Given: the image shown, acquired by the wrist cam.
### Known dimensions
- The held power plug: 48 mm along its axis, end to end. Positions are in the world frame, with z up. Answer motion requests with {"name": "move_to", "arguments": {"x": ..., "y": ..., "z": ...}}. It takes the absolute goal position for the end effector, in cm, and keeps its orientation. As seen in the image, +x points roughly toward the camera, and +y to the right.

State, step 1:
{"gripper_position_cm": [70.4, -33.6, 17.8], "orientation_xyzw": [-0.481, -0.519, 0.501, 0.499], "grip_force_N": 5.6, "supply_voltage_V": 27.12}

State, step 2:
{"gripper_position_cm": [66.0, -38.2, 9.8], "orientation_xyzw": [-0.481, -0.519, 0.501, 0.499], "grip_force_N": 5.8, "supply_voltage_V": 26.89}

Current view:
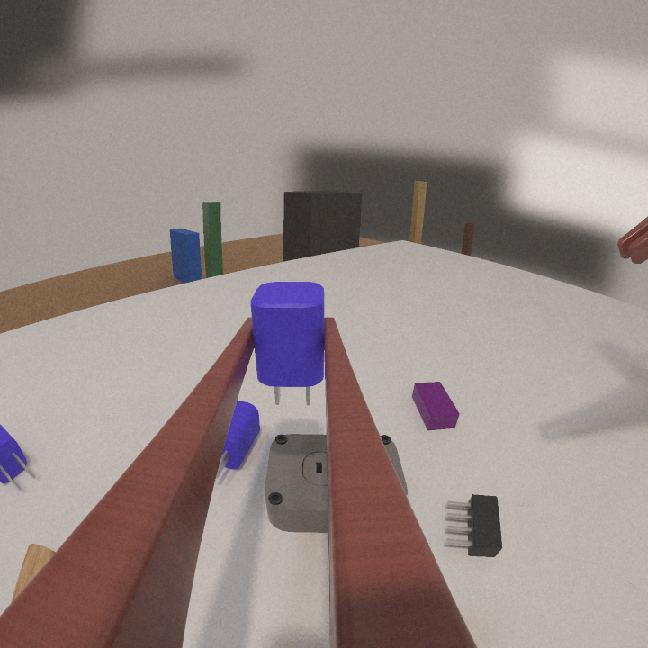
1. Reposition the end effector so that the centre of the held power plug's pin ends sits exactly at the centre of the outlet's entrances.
{"name": "move_to", "arguments": {"x": 66.0, "y": -36.3, "z": 5.7}}
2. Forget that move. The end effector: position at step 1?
[70.4, -33.6, 17.8]
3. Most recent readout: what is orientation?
[-0.481, -0.519, 0.501, 0.499]
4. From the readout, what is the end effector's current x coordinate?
66.0
